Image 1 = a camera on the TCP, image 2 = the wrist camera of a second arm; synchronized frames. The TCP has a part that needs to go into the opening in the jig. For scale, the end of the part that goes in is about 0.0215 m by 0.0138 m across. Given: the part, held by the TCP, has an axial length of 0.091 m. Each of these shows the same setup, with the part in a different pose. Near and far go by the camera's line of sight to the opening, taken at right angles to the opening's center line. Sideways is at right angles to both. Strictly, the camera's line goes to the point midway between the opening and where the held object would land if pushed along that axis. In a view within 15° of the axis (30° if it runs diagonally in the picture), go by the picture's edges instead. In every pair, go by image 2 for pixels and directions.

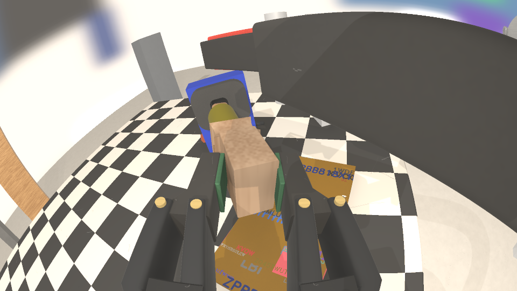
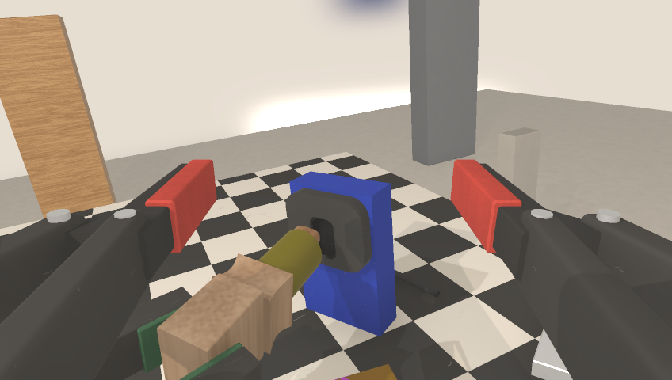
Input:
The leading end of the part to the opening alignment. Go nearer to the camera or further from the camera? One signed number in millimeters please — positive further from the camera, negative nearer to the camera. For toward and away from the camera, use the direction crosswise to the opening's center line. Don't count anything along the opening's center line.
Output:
1.5
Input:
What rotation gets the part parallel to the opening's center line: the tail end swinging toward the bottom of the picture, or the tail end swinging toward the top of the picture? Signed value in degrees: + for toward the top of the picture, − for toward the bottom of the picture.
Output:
9
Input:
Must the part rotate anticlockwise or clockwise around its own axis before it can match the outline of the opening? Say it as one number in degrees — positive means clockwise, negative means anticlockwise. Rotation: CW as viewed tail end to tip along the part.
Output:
-12
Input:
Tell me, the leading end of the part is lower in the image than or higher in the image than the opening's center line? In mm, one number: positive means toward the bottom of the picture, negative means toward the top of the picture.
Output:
-2.1
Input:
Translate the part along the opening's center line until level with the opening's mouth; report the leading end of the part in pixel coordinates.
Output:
(322, 234)
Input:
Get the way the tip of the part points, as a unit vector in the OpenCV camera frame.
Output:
[0.42, -0.41, 0.81]
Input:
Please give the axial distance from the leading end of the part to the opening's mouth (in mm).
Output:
12.4

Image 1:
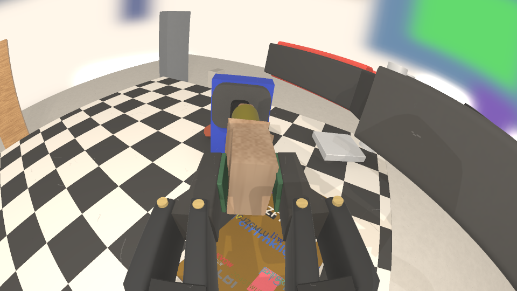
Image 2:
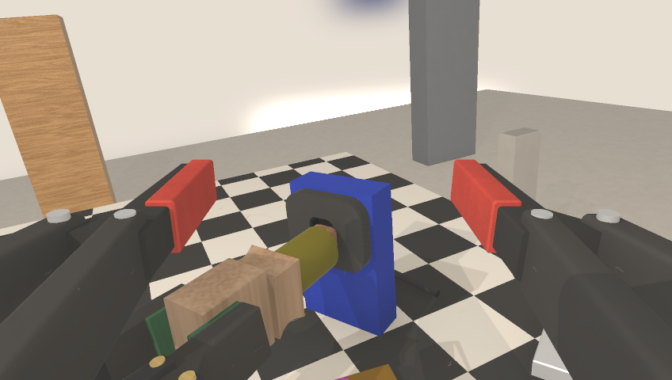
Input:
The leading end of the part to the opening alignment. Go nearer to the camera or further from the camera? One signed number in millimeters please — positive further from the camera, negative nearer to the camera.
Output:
3.5
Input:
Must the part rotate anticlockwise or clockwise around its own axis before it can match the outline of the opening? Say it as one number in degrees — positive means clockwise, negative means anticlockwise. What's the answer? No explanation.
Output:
-2
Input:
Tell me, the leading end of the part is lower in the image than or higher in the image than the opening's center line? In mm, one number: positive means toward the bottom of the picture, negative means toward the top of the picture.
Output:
3.2
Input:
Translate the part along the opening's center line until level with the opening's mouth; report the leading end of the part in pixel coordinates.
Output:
(329, 240)
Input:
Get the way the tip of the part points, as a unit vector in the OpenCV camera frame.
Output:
[0.55, -0.33, 0.77]
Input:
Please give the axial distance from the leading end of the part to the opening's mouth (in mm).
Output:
2.8

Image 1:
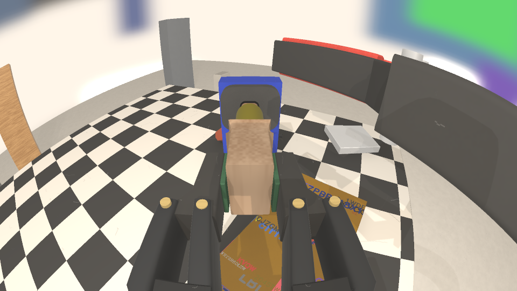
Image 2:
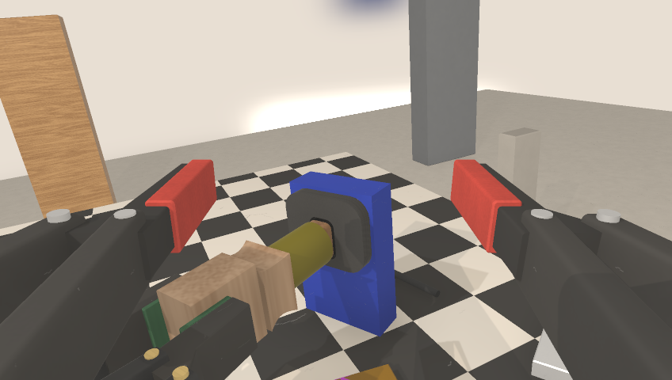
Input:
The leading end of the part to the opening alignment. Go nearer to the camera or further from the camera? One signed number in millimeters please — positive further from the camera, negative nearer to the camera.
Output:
0.0
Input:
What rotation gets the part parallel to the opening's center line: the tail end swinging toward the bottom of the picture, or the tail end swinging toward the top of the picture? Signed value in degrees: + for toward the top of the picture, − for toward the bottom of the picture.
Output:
0
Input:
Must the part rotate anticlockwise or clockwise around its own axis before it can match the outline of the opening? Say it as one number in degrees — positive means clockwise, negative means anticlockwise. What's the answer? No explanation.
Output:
0
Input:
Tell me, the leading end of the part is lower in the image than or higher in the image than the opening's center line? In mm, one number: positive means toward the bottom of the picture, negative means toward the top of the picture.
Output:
0.0
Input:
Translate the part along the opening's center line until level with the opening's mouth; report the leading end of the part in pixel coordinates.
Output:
(322, 238)
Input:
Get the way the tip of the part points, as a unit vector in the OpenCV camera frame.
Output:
[0.58, -0.34, 0.74]
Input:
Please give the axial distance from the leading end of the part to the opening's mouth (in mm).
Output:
0.2

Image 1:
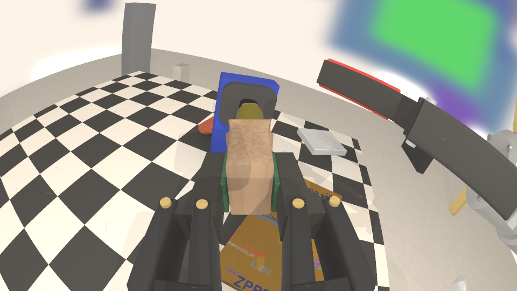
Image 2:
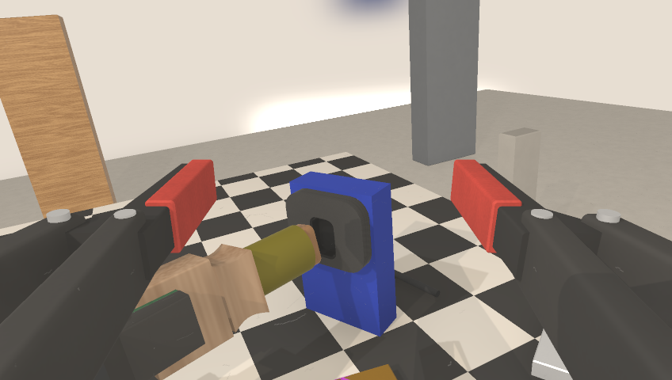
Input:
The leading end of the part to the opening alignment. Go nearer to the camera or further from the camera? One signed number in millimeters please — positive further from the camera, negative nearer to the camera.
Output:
1.7
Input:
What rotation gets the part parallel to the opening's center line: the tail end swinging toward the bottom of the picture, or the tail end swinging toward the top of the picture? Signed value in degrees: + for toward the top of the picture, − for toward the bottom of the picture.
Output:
-6
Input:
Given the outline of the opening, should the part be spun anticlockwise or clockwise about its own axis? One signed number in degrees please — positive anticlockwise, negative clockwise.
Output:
-12
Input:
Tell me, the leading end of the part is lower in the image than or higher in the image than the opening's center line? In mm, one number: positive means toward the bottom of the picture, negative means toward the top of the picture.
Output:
-2.0
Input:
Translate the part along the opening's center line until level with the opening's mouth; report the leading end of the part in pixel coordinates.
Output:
(322, 234)
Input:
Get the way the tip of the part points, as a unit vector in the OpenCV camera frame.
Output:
[0.72, -0.31, 0.62]
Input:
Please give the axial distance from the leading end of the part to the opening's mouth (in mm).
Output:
11.0

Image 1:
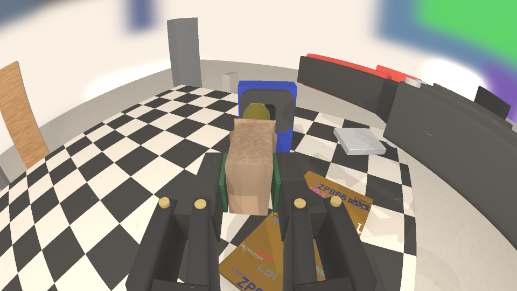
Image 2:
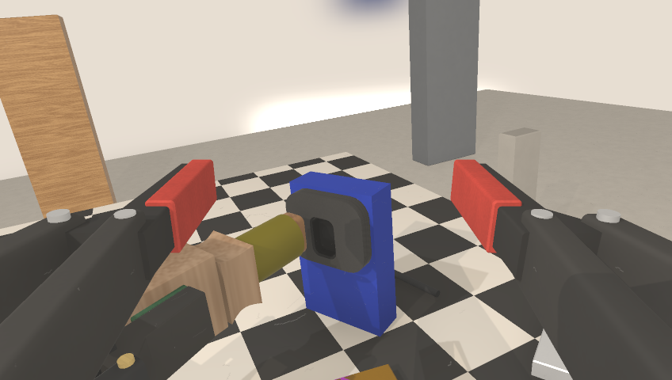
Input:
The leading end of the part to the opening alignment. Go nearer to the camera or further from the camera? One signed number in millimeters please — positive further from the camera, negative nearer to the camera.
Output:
-2.9
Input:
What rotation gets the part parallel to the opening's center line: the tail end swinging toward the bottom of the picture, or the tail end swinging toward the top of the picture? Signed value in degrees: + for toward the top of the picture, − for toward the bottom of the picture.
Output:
-2
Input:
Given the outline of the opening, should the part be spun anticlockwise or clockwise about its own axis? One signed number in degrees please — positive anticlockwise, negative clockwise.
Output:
1
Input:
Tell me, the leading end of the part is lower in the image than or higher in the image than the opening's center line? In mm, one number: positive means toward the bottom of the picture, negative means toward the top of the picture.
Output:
-11.1
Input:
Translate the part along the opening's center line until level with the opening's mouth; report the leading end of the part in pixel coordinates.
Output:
(308, 223)
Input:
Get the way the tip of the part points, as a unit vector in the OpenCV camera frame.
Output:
[0.62, -0.33, 0.71]
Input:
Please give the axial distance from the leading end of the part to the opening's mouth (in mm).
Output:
10.5
